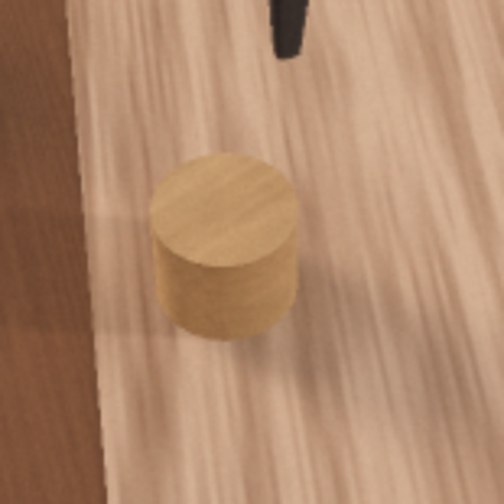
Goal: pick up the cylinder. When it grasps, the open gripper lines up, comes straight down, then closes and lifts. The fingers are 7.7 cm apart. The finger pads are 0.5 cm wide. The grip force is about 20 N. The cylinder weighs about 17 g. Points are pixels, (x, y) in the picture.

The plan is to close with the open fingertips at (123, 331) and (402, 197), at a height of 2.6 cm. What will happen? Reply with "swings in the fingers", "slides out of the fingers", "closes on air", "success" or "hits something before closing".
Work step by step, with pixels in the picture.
Way in: clear.
The fingers overlap it by 0.3 cm from their tips.
They meet a corner or a slope.
That's too steep for friction to hold.
Answer: slides out of the fingers
